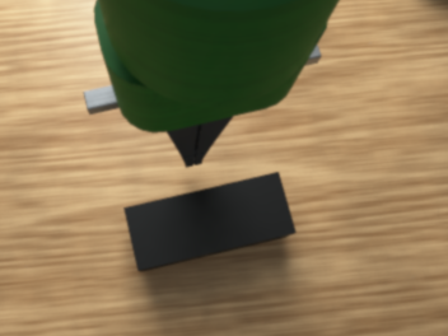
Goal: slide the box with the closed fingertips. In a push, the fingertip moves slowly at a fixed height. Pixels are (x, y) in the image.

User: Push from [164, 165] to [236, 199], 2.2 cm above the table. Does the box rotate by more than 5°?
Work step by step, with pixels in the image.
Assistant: In the image, it goes mostly right.
The center of mass is at [207, 223].
The push's line passes above the center of mass.
Pushing right, above the center of mass, turns it clockwise.
Answer: Yes
